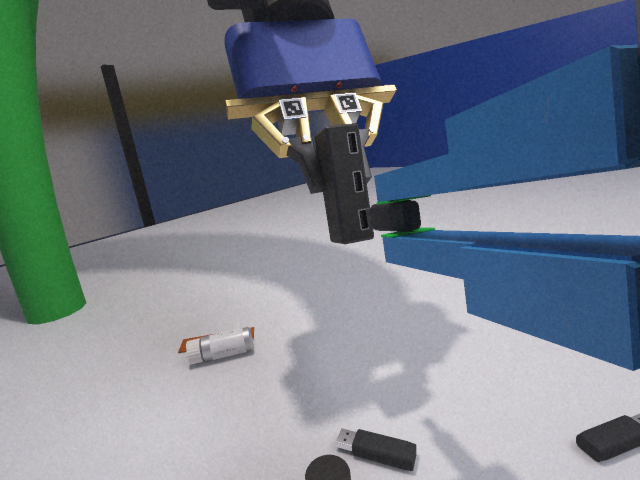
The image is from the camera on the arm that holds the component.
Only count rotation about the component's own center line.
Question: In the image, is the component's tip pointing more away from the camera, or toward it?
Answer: Away
